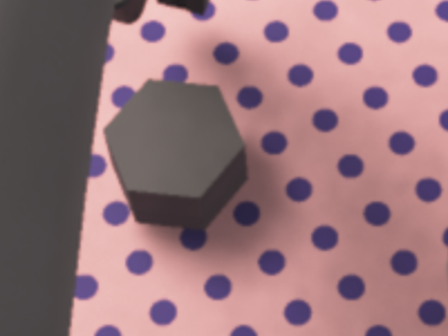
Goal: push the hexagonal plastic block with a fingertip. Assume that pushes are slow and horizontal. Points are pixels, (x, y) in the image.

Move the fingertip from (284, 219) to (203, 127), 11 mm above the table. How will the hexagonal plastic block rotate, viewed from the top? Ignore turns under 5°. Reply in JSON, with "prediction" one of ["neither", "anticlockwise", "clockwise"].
{"prediction": "anticlockwise"}
